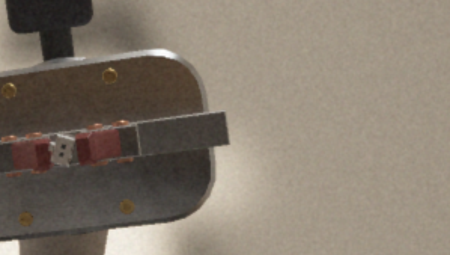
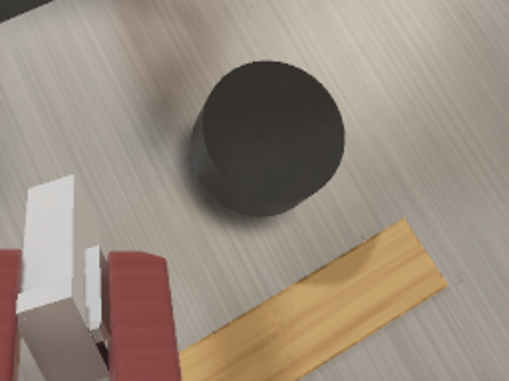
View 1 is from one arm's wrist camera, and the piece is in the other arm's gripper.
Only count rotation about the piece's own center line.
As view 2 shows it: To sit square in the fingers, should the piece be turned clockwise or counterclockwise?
Clockwise
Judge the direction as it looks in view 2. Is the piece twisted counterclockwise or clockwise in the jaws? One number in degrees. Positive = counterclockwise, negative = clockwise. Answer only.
+22
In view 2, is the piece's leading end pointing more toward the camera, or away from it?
Away
